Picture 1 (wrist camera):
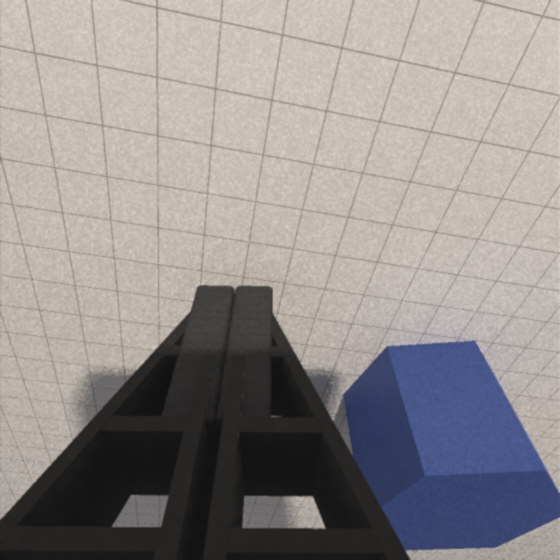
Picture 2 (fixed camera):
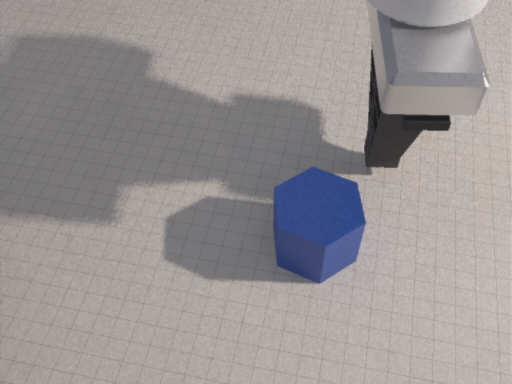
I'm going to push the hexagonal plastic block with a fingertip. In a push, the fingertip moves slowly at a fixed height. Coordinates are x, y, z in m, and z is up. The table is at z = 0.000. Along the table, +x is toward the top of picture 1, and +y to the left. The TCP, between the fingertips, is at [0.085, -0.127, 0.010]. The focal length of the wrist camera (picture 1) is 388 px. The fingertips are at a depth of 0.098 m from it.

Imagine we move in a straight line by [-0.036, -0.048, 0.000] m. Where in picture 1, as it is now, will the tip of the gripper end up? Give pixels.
[399, 402]

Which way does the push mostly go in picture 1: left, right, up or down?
right

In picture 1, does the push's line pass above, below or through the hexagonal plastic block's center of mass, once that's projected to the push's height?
Through it

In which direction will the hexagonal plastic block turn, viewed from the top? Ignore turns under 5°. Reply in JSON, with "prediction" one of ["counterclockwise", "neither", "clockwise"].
{"prediction": "neither"}

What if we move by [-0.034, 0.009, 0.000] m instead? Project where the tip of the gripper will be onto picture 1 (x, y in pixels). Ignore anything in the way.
[213, 397]

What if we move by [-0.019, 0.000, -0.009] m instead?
[243, 343]
